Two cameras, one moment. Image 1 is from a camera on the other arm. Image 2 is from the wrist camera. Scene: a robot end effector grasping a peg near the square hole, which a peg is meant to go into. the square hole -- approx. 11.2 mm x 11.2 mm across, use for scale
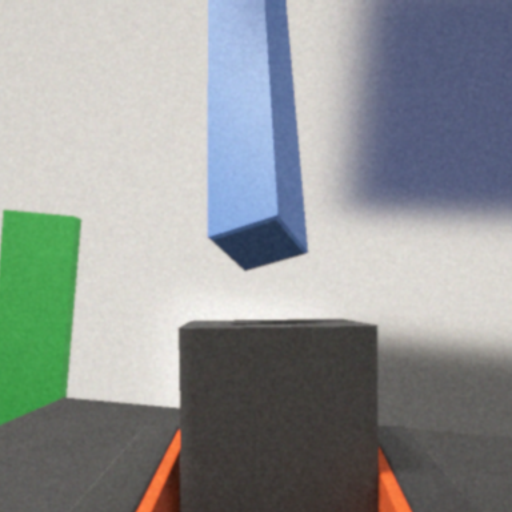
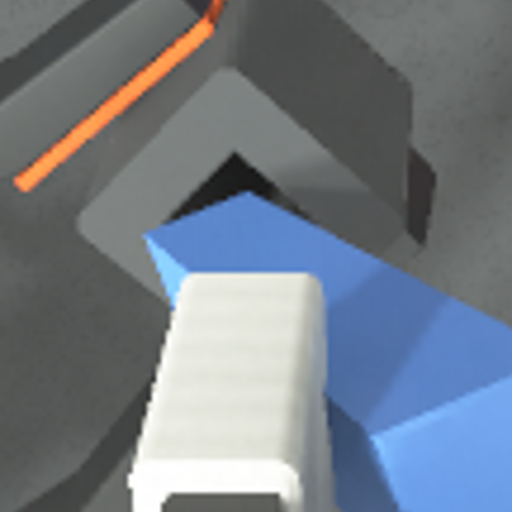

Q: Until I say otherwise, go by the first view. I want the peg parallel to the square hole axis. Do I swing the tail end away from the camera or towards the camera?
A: towards
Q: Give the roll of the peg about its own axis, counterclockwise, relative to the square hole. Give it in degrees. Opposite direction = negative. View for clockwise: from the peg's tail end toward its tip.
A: -29
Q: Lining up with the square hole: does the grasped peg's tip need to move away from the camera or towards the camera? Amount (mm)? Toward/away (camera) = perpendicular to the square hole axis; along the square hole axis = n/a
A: towards, 0.1 mm
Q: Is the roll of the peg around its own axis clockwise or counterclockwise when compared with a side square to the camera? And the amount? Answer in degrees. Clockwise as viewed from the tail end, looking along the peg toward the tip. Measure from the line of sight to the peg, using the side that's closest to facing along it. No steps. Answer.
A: clockwise, 25°
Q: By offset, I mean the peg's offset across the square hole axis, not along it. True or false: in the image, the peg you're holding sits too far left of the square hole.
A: True
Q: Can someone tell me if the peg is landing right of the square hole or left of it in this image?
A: It's landing left of it.
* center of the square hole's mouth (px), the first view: (272, 322)
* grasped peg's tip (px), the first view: (259, 247)
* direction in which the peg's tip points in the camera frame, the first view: [0.05, 0.91, -0.42]
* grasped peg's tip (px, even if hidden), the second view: (216, 264)
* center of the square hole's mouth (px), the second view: (240, 225)
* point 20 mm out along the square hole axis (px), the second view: (215, 329)
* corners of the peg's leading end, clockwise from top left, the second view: (149, 235), (245, 197), (281, 293), (187, 331)
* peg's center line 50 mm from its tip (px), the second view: (351, 371)
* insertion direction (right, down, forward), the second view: [0.01, -0.59, 0.81]
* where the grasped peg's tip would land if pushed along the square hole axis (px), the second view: (229, 213)
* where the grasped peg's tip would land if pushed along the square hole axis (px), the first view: (260, 322)
